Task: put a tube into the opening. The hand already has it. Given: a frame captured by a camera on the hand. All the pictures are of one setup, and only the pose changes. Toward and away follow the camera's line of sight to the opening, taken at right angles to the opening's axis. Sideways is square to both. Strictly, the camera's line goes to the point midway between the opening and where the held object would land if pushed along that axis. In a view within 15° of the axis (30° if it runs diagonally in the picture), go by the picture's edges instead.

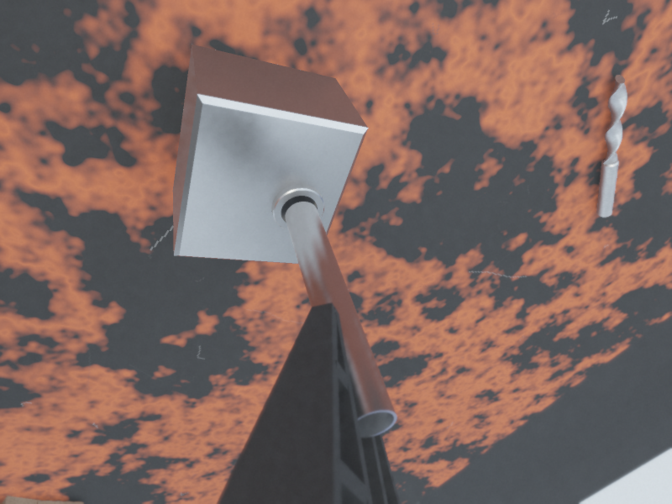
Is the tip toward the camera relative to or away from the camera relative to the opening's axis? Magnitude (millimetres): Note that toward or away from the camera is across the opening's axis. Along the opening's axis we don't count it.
0.1 mm away
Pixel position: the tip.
x=301, y=215

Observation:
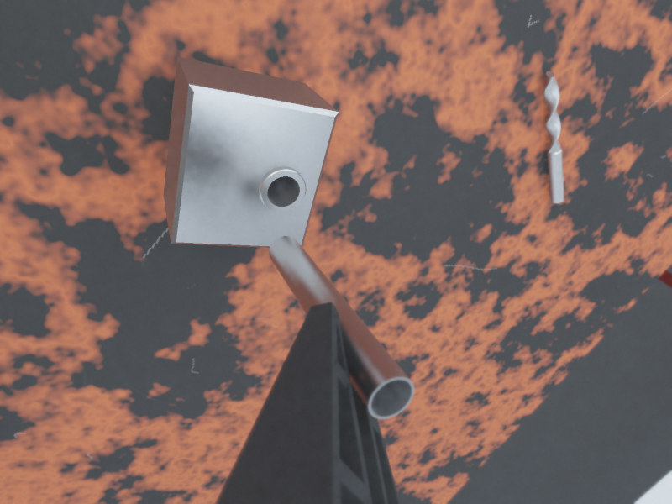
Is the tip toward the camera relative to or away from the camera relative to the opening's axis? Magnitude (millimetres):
6.9 mm away
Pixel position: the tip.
x=284, y=250
